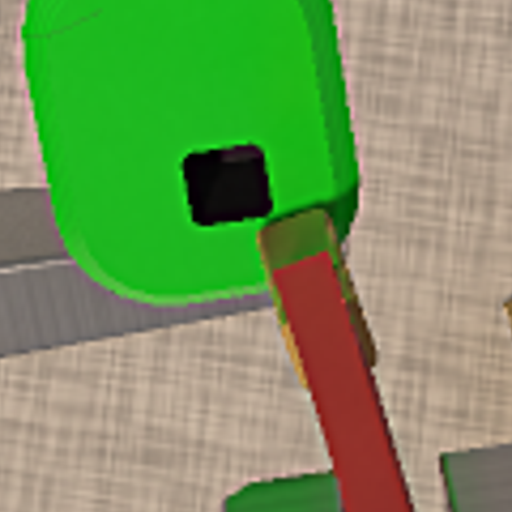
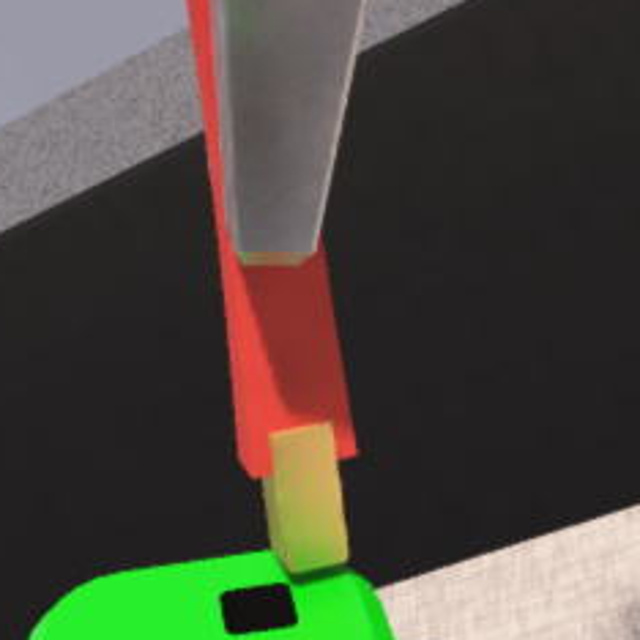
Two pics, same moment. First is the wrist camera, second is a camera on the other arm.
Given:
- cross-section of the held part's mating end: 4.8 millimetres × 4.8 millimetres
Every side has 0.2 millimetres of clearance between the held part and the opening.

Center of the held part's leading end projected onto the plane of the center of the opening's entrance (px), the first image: (299, 239)
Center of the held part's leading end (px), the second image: (309, 553)
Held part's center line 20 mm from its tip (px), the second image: (276, 294)
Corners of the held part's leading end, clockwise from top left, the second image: (269, 546), (329, 532), (352, 561), (289, 576)
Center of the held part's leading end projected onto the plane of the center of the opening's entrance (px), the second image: (311, 566)
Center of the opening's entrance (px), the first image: (227, 185)
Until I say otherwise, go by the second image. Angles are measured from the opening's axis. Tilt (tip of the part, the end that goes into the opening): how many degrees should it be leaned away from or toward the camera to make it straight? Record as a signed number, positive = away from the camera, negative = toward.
5.8°
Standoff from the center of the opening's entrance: 1.1 mm
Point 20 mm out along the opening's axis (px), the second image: (224, 351)
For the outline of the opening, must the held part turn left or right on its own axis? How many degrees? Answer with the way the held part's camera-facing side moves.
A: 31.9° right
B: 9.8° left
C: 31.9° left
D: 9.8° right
B
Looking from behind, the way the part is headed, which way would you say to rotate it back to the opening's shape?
Clockwise.
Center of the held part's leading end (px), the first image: (300, 248)
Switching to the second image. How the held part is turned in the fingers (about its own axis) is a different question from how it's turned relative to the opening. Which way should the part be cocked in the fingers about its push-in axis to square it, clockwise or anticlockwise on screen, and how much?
clockwise, 9.8°
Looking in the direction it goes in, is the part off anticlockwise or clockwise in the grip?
anticlockwise
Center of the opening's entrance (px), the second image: (258, 608)
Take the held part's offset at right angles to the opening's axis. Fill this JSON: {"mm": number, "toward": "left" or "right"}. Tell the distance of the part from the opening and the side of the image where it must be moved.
{"mm": 4.2, "toward": "left"}
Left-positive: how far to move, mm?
4.2 mm
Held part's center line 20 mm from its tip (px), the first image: (361, 446)
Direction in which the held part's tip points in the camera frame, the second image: [0.14, 0.98, 0.16]
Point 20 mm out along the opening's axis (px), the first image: (237, 378)
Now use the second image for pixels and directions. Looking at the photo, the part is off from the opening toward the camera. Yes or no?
No
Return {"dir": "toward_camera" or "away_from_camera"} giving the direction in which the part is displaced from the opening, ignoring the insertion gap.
{"dir": "away_from_camera"}
